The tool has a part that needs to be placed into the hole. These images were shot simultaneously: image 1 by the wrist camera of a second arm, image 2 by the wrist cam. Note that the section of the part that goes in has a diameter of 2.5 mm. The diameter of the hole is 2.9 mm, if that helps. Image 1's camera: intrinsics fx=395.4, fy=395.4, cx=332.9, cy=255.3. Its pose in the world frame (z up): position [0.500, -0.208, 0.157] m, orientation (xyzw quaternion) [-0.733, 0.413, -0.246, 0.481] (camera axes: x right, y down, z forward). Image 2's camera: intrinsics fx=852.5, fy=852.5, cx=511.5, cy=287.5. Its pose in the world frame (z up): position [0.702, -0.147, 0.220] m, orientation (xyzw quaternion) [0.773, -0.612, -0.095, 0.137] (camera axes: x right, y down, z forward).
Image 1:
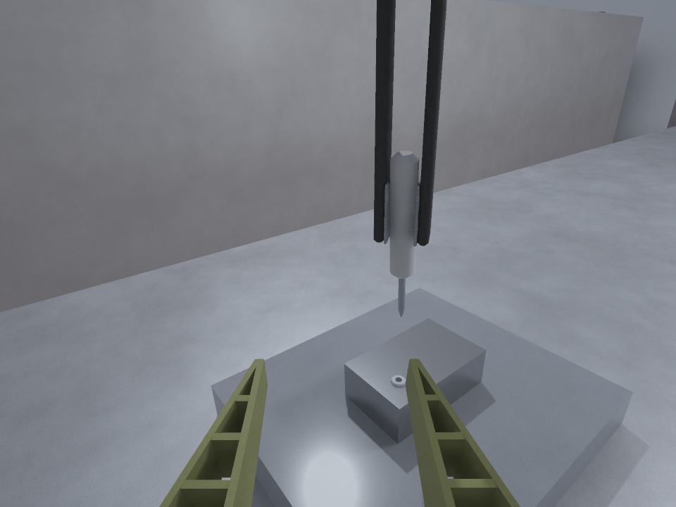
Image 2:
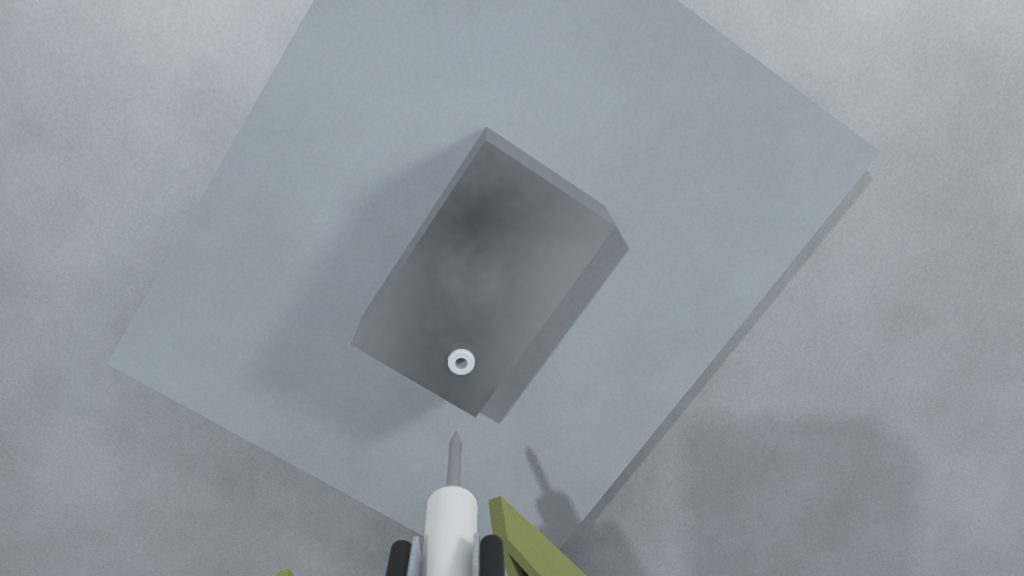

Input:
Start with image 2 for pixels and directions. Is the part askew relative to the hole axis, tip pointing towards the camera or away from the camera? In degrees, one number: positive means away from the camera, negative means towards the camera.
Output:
-7
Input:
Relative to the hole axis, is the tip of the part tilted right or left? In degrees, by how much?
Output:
1 deg left
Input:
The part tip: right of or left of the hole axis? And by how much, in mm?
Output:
0.2 mm right
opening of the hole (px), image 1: (398, 379)
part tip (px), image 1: (401, 316)
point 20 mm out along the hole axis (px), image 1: (400, 340)
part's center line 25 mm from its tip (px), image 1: (402, 262)
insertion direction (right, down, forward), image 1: [0.04, 0.91, 0.42]
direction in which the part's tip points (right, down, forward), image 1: [0.07, 0.85, 0.53]
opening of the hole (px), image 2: (461, 363)
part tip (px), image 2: (456, 431)
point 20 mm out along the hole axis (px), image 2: (457, 402)
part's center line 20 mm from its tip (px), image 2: (452, 499)
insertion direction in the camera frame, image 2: [-0.02, -0.33, 0.94]
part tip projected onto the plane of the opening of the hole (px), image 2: (461, 365)
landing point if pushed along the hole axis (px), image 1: (398, 380)
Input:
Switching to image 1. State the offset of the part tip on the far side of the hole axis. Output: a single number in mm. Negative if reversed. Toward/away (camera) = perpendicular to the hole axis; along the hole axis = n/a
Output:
-0.5
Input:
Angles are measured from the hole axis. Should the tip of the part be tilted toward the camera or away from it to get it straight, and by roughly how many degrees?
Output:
Toward the camera, 7°
